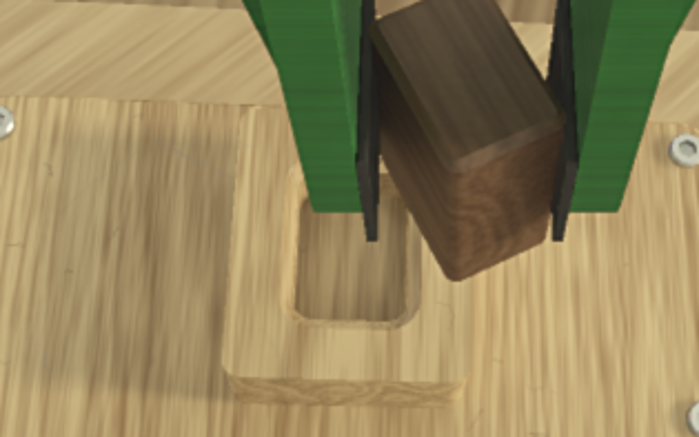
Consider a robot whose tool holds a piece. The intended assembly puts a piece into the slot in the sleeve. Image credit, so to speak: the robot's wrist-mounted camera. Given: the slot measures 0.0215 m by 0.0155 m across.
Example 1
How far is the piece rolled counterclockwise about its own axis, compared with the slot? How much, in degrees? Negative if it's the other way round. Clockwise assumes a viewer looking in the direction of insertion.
27

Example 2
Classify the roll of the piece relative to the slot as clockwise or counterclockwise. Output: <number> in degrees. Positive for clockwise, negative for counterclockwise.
-27

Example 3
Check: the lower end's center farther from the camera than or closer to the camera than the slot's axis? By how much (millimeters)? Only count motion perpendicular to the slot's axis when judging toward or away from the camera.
closer, 3.3 mm

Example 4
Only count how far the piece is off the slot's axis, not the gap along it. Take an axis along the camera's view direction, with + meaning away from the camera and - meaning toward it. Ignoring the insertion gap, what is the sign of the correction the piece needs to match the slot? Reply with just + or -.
+

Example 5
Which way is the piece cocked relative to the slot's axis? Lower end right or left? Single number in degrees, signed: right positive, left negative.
5

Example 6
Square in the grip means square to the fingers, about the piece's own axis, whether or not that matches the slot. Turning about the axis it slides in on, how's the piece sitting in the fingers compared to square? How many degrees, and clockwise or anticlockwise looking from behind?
27 degrees anticlockwise

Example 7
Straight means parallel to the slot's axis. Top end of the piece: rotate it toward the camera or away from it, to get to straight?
Toward

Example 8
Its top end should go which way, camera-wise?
Toward the camera.

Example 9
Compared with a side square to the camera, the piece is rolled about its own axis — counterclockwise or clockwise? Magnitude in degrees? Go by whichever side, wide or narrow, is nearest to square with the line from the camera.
counterclockwise, 28 degrees

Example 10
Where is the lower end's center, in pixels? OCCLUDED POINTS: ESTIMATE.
[462, 198]

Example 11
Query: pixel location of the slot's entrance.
[352, 240]

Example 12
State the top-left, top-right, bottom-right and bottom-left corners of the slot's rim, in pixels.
[298, 165], [410, 169], [407, 318], [290, 315]

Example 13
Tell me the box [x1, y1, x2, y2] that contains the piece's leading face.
[388, 122, 539, 278]

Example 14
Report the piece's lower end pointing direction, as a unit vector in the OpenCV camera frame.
[0.00, 0.45, 0.89]

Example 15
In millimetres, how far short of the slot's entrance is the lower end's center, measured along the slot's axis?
27.9 mm

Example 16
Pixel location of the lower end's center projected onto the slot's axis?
[354, 157]

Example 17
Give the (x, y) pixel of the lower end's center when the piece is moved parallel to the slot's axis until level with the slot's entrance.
[443, 275]
